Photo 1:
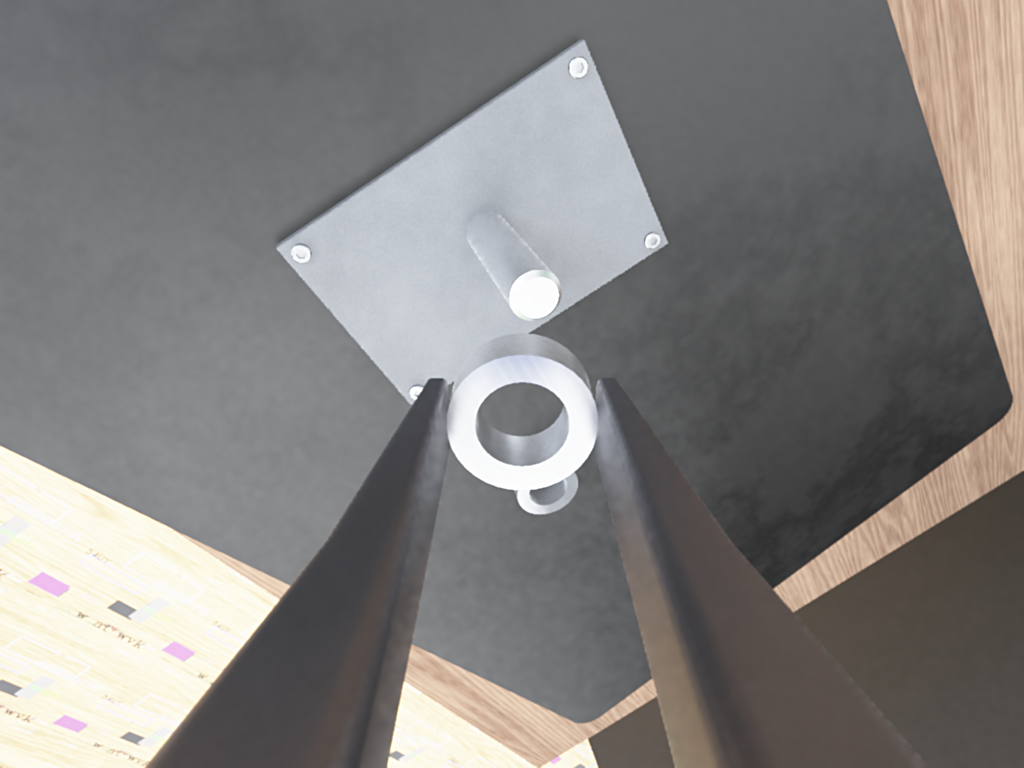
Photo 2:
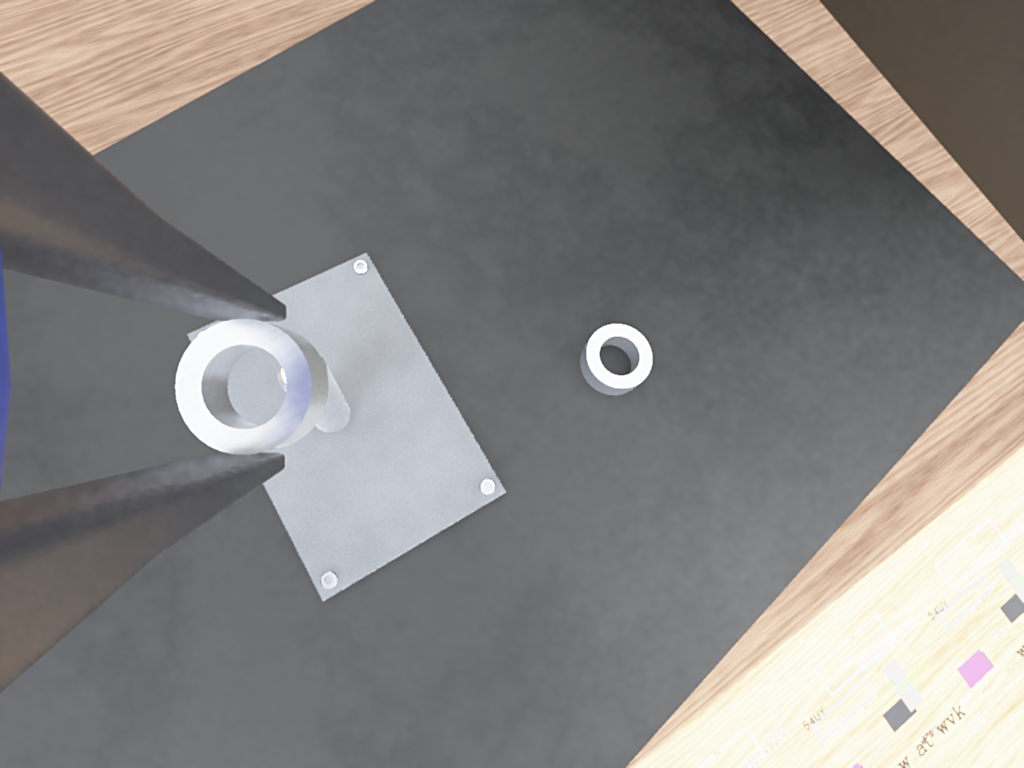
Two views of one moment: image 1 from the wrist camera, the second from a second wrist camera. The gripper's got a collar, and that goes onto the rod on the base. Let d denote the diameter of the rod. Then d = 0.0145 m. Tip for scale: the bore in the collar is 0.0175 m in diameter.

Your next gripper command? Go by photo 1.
Swing the collar's tail end 15° to the right and 7° toward the bottom of the picture, pivoting on its leading end. Move the collar 17 mm to the right and 2 mm toward the top of the picture. Then push it straight on.
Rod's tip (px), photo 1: (537, 298)
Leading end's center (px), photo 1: (521, 398)
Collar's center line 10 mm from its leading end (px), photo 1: (522, 421)
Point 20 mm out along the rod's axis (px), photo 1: (562, 330)
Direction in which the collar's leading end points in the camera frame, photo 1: [0.00, -0.40, 0.92]
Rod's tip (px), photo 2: (301, 370)
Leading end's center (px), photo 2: (266, 386)
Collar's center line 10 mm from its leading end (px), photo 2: (247, 386)
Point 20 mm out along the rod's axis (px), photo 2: (286, 349)
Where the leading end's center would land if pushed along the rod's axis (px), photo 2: (304, 426)
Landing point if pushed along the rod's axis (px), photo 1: (475, 311)
